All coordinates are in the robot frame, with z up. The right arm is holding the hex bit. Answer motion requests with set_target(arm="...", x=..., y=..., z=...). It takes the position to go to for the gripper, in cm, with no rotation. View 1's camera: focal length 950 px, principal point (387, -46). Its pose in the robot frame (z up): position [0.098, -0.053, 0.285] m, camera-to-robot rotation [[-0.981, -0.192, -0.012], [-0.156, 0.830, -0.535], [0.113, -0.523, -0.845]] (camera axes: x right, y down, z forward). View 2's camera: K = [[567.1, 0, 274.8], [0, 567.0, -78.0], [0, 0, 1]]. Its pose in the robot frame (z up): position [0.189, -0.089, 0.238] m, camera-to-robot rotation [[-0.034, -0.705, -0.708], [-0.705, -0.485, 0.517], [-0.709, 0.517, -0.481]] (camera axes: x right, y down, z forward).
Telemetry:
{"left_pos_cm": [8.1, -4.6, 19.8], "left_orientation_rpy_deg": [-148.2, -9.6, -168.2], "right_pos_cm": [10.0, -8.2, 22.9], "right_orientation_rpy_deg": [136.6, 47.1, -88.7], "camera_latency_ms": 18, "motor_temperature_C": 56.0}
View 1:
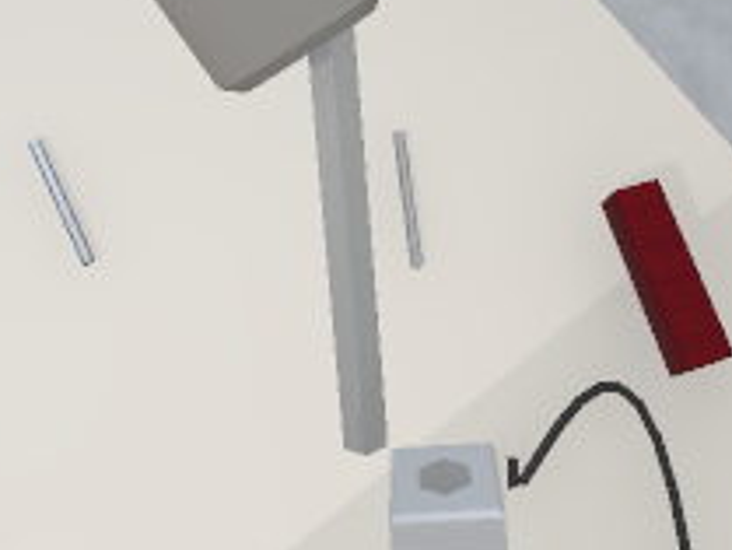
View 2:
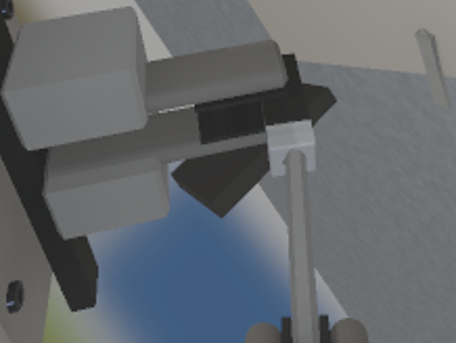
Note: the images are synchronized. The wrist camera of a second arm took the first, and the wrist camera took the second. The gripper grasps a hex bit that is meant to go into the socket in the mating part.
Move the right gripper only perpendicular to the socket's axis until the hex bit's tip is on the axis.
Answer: set_target(arm="right", x=9.5, y=-8.3, z=23.0)
